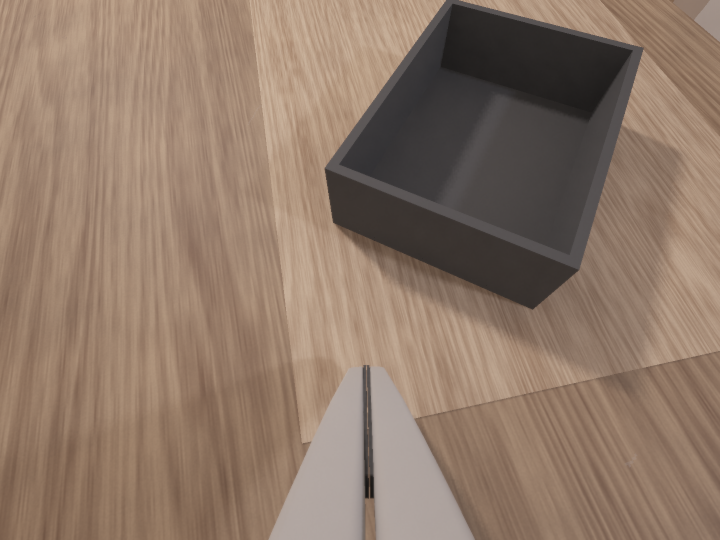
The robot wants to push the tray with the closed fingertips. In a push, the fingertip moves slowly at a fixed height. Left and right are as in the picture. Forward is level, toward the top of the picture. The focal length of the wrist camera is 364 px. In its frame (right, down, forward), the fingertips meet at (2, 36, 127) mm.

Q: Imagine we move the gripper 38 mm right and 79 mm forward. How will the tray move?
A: It slides along with almost no turn.
